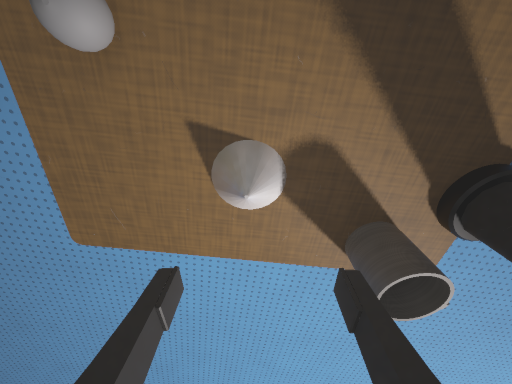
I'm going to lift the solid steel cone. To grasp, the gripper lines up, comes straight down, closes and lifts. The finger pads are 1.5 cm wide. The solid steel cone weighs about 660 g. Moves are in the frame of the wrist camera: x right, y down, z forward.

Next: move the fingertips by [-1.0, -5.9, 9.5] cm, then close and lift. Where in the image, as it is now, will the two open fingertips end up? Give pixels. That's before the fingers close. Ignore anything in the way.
[208, 171] and [284, 171]

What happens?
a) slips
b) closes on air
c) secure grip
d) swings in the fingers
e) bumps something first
a

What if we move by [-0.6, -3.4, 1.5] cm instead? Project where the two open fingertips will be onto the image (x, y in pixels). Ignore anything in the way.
[181, 202] and [313, 202]
